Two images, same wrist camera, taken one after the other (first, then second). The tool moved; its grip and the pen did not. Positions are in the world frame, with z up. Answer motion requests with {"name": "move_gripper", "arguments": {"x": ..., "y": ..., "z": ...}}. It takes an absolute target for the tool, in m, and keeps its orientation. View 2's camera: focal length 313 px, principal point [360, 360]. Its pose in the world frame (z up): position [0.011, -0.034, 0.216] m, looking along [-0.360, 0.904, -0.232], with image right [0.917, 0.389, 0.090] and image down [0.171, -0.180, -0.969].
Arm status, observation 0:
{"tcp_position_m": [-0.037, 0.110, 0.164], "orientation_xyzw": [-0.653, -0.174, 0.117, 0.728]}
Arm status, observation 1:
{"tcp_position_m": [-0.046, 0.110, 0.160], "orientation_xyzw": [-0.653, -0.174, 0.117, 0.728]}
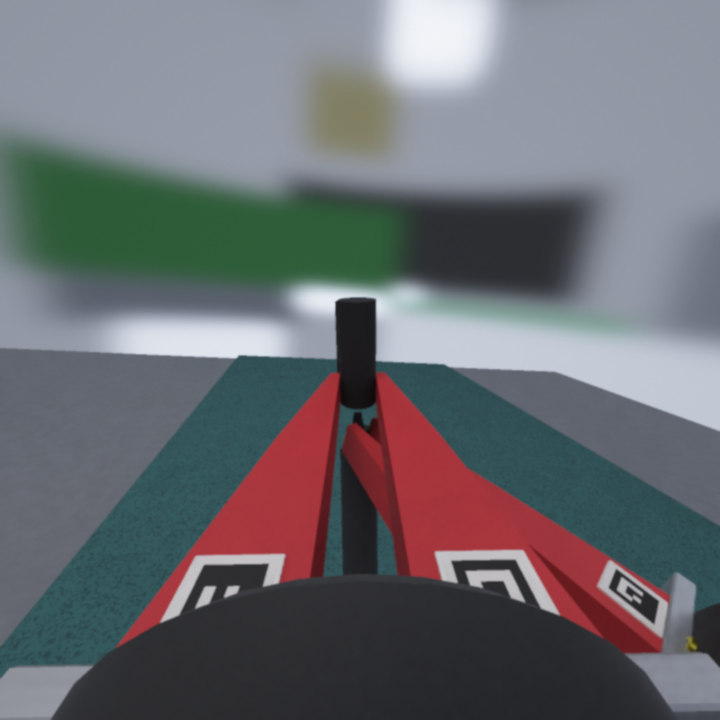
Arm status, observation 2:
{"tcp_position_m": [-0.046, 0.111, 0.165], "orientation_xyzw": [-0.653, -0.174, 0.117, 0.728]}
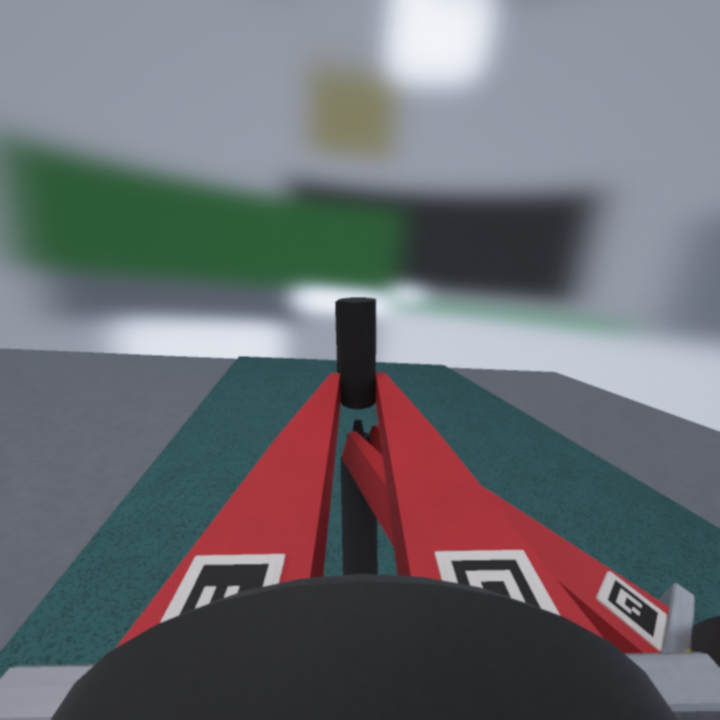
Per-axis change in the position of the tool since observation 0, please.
[-0.009, 0.001, 0.001]

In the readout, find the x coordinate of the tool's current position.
-0.046
